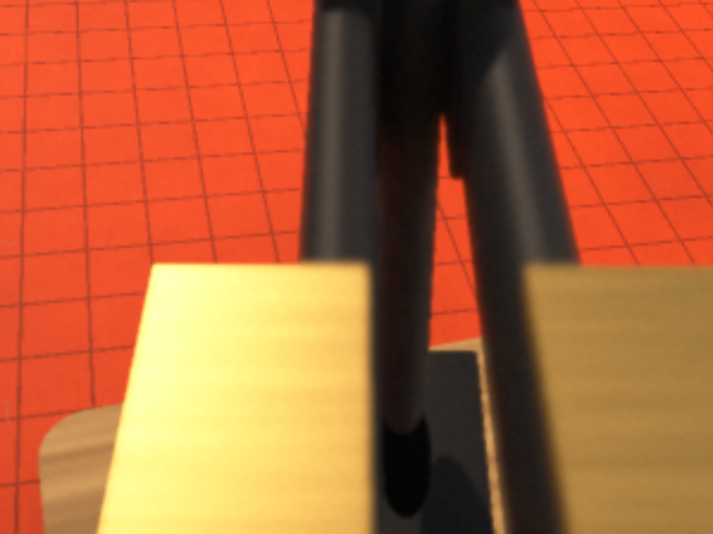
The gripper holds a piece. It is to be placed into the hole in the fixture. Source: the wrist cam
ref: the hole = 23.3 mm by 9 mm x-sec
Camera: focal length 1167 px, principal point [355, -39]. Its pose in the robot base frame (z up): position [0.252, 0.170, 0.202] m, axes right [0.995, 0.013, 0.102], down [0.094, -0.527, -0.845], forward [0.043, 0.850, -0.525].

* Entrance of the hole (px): [404, 451]
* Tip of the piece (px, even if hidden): [400, 373]
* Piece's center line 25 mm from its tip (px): [403, 263]
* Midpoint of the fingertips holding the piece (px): [411, 17]
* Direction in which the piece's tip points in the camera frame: [0.00, 0.84, 0.55]
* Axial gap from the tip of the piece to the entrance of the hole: 14.3 mm
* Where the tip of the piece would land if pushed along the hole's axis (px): [398, 431]
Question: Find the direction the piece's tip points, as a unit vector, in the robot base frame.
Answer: [0.10, 0.02, -0.99]
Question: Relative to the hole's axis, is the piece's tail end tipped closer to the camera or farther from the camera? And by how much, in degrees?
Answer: 1° closer
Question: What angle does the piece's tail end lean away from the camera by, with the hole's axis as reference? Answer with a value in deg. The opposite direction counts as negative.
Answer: -1
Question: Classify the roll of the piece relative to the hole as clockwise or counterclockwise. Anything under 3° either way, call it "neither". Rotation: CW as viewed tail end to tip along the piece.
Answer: neither
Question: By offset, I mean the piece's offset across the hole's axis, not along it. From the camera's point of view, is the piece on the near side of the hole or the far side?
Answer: The far side.
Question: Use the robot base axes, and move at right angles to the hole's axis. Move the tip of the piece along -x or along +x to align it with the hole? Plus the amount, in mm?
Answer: 0.8 mm +x
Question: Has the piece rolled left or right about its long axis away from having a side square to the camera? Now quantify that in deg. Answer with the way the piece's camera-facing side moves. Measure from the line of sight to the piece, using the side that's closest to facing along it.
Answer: 3° right
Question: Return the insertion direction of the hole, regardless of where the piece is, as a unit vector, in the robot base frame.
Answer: [0.11, 0.00, -0.99]
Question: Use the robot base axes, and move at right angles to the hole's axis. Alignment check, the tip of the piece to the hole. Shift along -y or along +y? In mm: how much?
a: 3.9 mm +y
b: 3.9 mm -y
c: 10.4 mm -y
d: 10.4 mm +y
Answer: b
